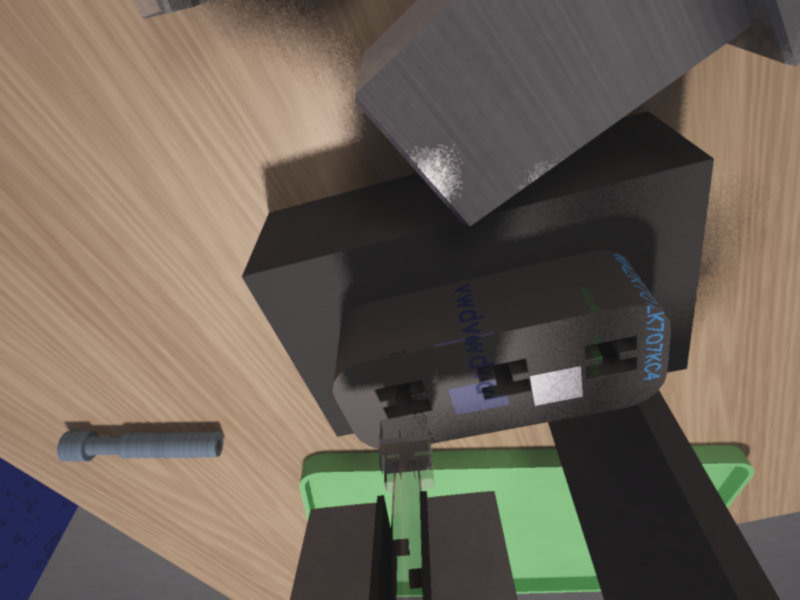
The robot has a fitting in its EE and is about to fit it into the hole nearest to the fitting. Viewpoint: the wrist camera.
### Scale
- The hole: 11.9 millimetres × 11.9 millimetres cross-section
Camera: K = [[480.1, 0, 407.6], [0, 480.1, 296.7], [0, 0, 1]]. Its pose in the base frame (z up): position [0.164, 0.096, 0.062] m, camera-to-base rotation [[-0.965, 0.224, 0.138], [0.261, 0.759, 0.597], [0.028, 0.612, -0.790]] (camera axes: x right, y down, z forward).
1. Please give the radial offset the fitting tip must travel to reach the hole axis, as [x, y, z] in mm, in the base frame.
[-0.2, -2.0, 0.0]

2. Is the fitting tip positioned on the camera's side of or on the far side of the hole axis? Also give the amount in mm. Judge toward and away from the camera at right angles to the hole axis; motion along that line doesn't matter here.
2.0 mm to the far side

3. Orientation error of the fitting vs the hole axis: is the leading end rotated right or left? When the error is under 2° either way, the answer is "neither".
neither

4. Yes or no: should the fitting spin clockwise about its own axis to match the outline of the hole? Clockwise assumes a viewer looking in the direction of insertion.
No

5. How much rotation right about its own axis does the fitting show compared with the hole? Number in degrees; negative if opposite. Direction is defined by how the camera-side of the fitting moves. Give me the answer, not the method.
8

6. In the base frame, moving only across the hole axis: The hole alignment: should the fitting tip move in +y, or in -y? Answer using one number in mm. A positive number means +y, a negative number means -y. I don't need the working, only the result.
-2.0

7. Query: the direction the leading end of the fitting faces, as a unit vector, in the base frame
[0.00, 0.04, -1.00]

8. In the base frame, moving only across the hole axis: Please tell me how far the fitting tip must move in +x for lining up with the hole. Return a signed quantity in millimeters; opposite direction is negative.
-0.2

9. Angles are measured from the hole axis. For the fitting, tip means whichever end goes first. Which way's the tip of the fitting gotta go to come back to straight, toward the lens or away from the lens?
Toward
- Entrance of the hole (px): [404, 400]
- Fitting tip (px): [406, 431]
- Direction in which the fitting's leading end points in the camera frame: [-0.02, -0.58, 0.81]
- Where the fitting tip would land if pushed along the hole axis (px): [405, 405]
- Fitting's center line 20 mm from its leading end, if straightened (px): [408, 510]
